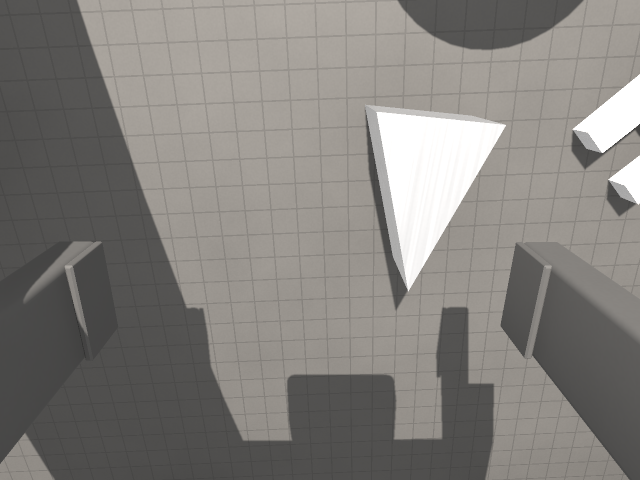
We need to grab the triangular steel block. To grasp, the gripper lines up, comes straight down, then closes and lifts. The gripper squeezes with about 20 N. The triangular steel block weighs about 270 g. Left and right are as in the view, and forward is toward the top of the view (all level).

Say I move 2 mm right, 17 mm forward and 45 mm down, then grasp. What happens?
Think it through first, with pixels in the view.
Open fingertips: (165, 177) and (463, 178)
Their height above the table: 21 mm
Way in: a finger hits the triangular steel block at (482, 148).
Answer: A finger hits the triangular steel block on the way in.

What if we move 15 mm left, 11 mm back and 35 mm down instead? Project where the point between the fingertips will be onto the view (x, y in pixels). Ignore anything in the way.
(267, 267)

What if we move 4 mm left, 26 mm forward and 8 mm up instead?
(293, 194)

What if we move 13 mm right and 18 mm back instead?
(360, 346)

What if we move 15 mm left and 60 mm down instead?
(272, 212)
